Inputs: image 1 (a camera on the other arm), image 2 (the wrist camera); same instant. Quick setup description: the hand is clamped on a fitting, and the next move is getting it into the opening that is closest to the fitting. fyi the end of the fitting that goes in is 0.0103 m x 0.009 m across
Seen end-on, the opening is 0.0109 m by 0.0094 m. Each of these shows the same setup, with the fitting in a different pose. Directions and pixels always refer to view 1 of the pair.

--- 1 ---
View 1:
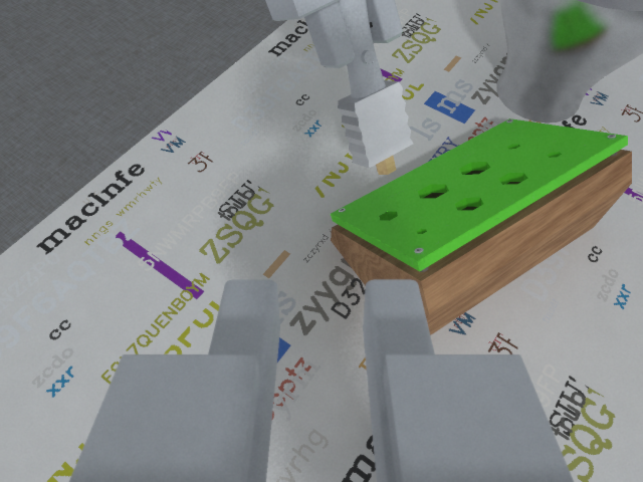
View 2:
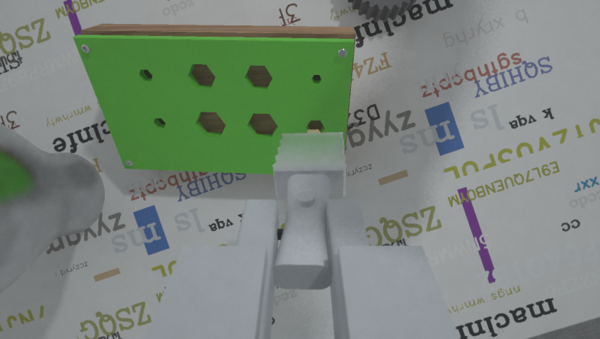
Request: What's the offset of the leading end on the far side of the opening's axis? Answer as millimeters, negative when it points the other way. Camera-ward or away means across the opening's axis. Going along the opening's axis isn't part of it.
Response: -8
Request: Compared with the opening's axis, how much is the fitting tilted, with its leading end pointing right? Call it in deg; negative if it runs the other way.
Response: -1
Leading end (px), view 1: (386, 170)
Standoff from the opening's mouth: 29 mm

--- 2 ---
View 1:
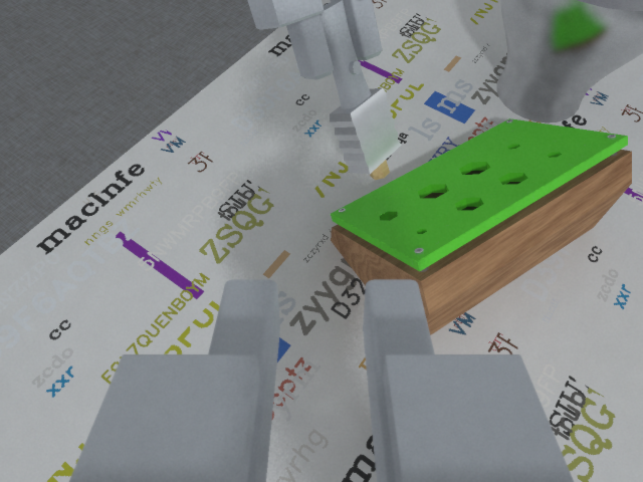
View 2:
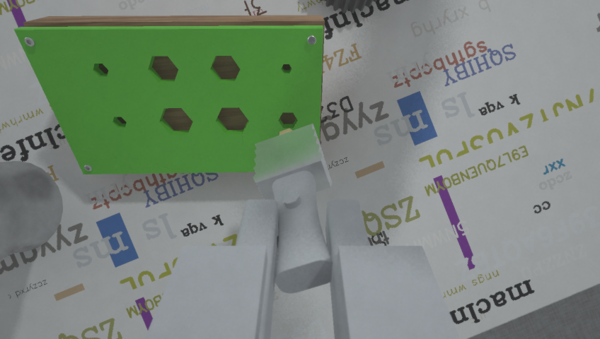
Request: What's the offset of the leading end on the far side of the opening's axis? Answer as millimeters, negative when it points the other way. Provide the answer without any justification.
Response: -3
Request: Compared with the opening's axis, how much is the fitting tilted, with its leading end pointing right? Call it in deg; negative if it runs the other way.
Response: +3
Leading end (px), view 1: (380, 175)
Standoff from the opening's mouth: 25 mm

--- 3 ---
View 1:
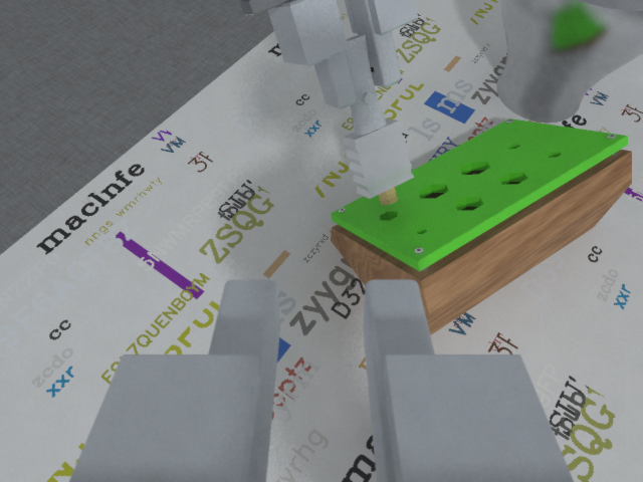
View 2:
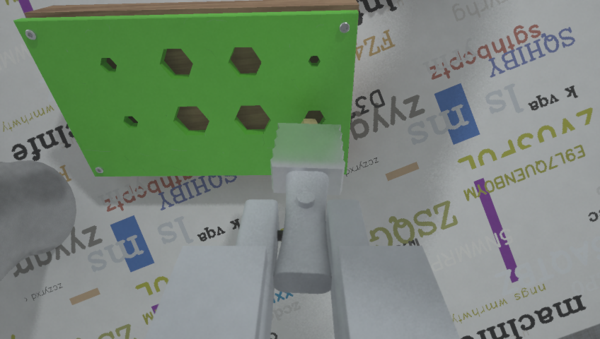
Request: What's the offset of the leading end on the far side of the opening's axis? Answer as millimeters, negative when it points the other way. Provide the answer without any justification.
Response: +1
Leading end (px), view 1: (389, 201)
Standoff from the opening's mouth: 8 mm
